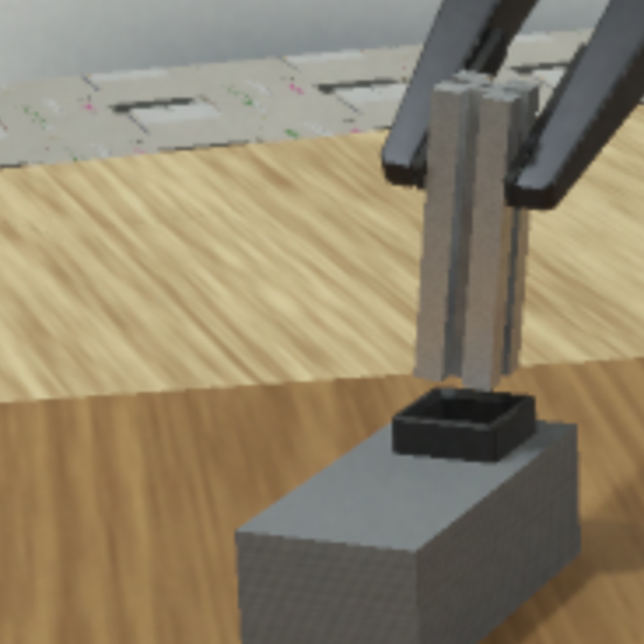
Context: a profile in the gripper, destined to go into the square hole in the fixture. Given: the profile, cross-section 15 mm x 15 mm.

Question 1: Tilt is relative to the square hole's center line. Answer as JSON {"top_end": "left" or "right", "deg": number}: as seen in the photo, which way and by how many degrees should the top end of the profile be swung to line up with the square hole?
{"top_end": "left", "deg": 5.5}
